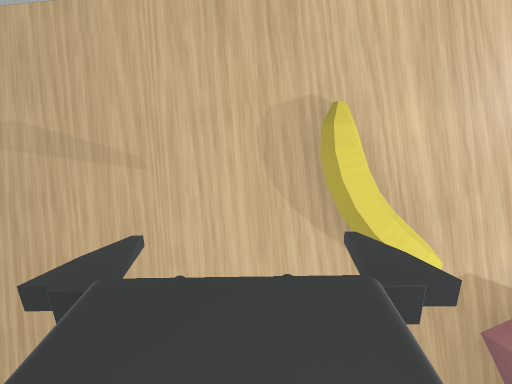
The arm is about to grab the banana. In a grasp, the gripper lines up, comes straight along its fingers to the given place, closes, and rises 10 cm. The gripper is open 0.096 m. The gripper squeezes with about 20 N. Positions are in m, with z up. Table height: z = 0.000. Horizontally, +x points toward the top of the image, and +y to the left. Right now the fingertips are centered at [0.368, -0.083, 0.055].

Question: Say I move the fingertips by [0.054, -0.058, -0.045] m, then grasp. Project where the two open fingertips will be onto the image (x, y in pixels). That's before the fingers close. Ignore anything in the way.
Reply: [263, 146] and [417, 142]

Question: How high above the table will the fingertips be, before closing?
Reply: 0.010 m

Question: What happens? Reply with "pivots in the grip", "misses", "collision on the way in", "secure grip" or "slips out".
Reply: secure grip
